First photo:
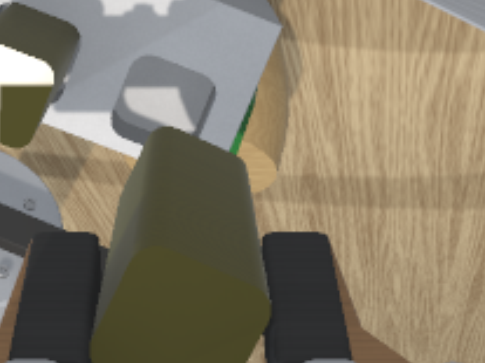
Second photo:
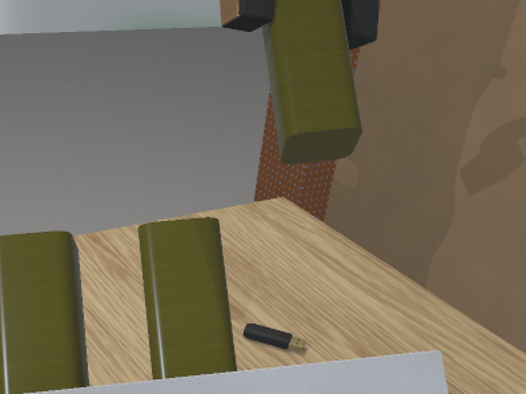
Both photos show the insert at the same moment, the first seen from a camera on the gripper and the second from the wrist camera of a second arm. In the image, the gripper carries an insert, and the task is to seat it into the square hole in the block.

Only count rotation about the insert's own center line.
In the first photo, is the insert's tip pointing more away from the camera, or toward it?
away

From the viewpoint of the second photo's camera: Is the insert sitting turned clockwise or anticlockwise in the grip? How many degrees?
anticlockwise, 25°

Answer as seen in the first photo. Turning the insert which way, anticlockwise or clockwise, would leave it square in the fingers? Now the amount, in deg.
anticlockwise, 25°

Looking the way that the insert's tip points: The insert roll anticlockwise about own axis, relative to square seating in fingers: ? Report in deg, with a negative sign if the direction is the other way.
-25
